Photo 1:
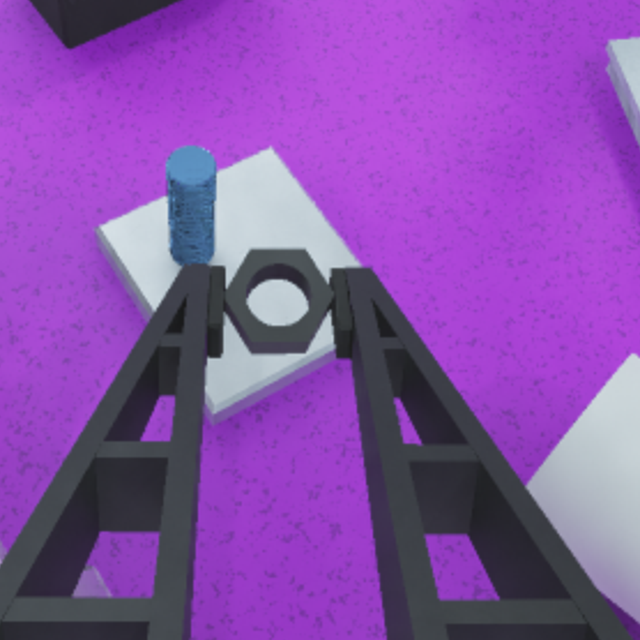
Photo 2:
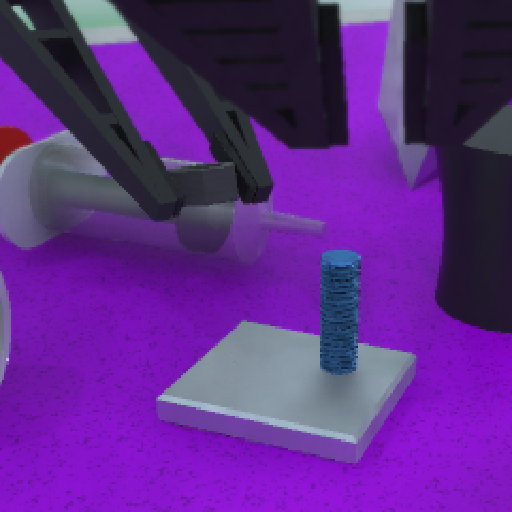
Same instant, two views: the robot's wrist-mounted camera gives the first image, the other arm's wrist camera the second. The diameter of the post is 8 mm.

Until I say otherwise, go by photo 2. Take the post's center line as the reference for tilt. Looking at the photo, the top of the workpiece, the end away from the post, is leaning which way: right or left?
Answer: left
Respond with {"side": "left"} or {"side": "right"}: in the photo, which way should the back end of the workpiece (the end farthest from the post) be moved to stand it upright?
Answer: {"side": "right"}
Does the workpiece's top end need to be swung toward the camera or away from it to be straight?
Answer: The top end needs to be swung toward the camera.
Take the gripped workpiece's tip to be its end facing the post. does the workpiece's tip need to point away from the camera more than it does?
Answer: yes
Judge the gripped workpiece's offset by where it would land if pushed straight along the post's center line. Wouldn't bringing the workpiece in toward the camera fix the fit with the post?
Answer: Yes
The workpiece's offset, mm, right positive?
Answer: -26 mm
